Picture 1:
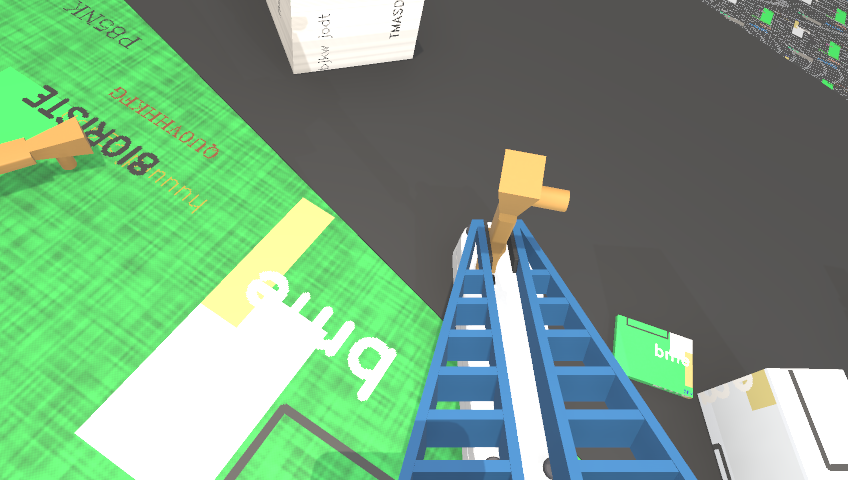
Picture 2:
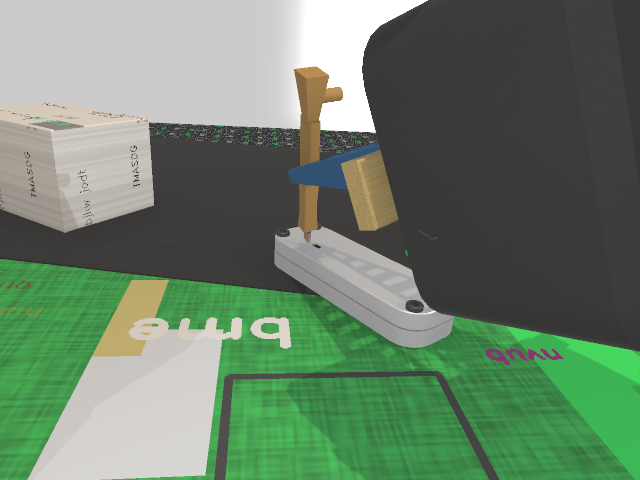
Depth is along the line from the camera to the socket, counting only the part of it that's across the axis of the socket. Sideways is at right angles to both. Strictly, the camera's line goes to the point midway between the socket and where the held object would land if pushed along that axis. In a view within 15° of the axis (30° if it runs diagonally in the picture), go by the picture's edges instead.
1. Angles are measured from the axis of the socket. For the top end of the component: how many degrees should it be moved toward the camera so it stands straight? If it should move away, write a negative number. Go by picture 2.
-15°
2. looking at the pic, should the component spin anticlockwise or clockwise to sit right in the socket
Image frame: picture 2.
anticlockwise
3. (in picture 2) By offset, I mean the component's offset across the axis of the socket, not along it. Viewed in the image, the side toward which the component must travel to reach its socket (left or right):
Right
